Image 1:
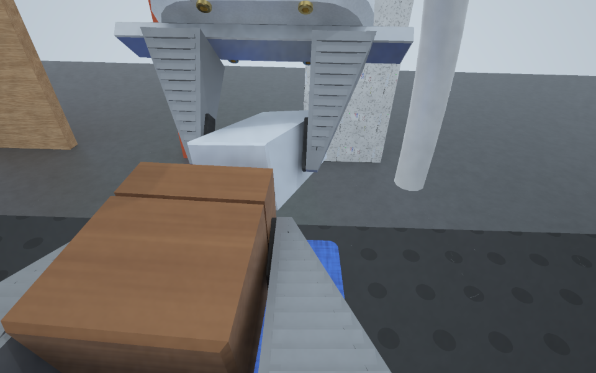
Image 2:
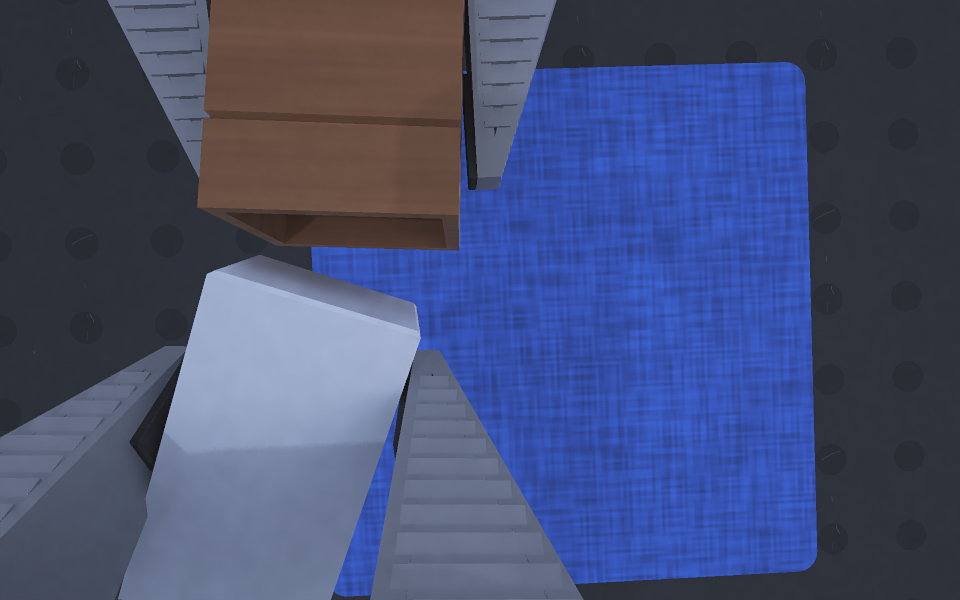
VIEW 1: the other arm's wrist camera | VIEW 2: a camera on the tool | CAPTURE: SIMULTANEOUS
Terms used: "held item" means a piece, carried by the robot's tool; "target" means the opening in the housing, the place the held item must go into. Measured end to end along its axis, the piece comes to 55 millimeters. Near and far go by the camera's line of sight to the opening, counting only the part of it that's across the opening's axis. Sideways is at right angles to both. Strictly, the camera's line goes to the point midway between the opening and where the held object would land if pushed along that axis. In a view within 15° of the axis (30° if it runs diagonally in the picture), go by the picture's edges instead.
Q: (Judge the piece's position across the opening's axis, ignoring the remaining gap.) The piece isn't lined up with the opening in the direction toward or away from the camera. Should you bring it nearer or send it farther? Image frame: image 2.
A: Farther
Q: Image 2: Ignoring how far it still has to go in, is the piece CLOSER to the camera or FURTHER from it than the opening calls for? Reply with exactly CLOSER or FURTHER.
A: CLOSER
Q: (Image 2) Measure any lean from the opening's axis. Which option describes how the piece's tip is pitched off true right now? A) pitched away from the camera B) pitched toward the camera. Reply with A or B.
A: B
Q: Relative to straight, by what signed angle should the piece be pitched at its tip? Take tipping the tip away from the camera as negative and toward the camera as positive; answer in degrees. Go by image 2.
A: -17°
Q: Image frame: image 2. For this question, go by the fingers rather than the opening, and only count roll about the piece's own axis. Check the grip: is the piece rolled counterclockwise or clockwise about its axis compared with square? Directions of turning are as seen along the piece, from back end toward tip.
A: clockwise
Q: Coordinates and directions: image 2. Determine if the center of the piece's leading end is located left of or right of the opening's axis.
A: left
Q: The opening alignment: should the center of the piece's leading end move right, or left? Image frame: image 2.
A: right
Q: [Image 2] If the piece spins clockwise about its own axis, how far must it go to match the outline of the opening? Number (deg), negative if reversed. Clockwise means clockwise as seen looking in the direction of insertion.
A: -10
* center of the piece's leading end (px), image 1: (230,176)
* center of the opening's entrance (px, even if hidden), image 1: (215,204)
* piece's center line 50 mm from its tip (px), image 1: (291,137)
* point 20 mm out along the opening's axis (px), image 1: (231,166)
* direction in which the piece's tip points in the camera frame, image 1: [-0.38, 0.40, -0.83]
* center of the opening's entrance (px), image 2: (352,233)
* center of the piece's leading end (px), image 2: (331,289)
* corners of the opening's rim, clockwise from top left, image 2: (223,212), (442,218), (446,248), (284,243)
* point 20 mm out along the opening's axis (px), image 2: (347,345)
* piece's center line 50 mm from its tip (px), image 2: (252,542)
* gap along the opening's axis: 0.010 m
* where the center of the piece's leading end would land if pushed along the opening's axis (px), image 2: (334,228)
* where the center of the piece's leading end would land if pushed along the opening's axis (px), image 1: (221,197)
